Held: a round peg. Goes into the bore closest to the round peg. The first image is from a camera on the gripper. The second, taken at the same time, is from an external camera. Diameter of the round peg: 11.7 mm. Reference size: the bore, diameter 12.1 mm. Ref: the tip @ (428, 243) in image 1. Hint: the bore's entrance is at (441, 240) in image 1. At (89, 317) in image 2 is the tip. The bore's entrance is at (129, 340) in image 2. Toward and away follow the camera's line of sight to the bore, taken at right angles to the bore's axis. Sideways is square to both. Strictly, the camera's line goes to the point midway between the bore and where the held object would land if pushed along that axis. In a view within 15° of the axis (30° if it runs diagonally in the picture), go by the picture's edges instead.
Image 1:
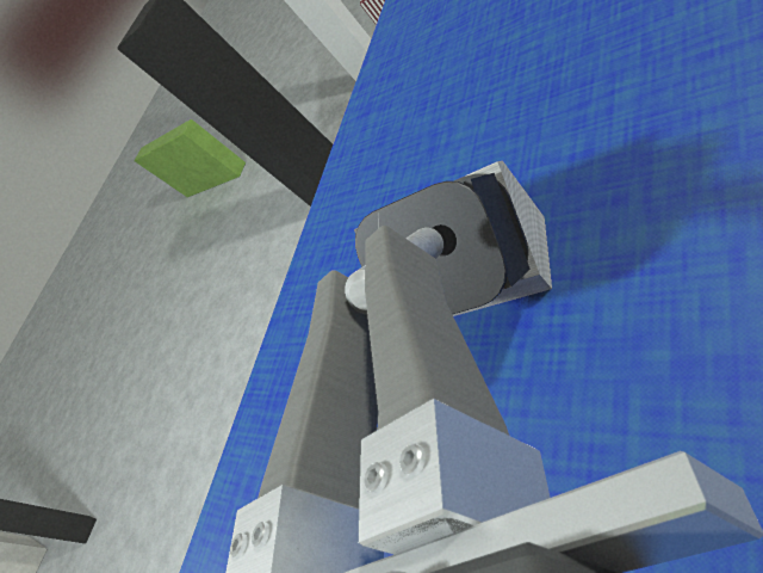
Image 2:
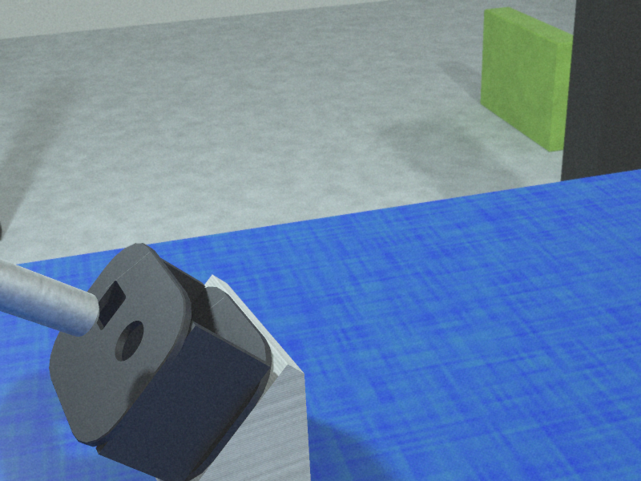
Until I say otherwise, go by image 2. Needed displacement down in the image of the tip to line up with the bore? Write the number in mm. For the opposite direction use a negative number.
0.8
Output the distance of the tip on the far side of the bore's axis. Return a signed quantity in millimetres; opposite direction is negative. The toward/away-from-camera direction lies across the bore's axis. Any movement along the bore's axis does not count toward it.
-2.4
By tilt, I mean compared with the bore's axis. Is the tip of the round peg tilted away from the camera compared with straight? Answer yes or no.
yes
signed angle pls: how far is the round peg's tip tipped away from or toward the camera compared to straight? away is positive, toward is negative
+8°
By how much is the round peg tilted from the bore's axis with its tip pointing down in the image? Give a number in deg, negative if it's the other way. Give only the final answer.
-6
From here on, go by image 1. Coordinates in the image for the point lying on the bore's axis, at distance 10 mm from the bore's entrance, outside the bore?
(430, 245)
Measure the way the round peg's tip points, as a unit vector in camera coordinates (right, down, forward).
[0.33, -0.27, 0.90]
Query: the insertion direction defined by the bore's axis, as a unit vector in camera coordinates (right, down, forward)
[0.49, -0.26, 0.83]
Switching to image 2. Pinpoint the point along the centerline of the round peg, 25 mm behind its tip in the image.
(7, 287)
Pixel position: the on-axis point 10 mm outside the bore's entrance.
(99, 325)
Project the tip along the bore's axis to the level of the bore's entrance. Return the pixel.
(134, 340)
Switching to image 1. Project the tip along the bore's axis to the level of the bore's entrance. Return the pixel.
(444, 235)
